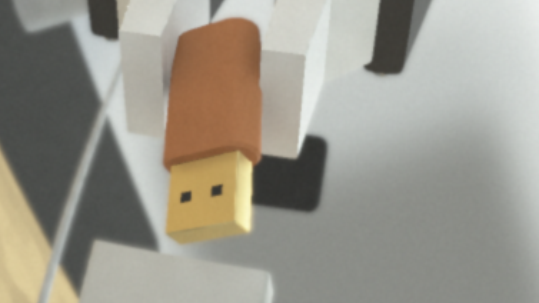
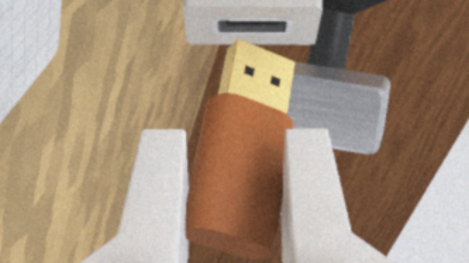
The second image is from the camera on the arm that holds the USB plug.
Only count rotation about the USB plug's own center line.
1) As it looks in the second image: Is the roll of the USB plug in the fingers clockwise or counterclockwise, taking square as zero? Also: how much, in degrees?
clockwise, 26°

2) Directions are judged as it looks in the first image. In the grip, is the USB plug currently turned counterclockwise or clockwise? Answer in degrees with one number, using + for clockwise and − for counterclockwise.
-26

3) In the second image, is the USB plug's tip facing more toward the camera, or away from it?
away

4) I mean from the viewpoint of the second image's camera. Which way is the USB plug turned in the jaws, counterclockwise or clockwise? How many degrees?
clockwise, 26°

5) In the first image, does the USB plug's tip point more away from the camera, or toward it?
toward

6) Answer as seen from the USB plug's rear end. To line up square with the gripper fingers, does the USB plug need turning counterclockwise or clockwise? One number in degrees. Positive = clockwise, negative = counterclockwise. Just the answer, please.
-26
